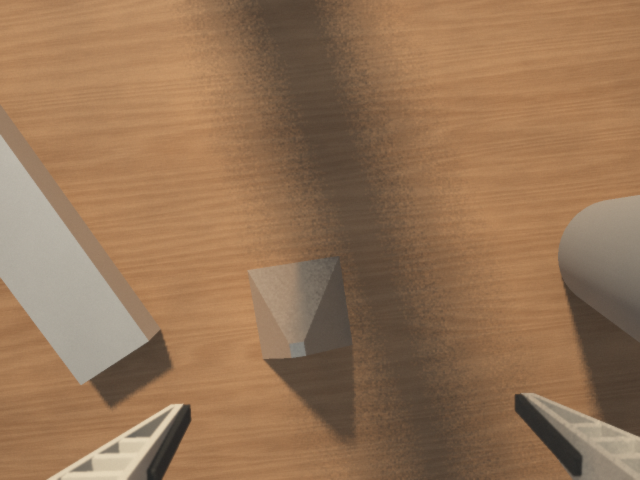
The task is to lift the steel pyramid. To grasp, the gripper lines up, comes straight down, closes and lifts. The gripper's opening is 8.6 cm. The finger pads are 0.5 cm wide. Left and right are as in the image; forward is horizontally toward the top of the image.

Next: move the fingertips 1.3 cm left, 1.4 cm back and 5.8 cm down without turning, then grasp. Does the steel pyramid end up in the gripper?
No.

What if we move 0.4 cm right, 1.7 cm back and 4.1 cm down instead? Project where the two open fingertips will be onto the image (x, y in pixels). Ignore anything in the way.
(232, 406) and (478, 398)

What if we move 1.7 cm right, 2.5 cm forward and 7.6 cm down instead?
(274, 268) and (484, 263)

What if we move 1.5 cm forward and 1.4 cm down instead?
(201, 341) and (496, 333)
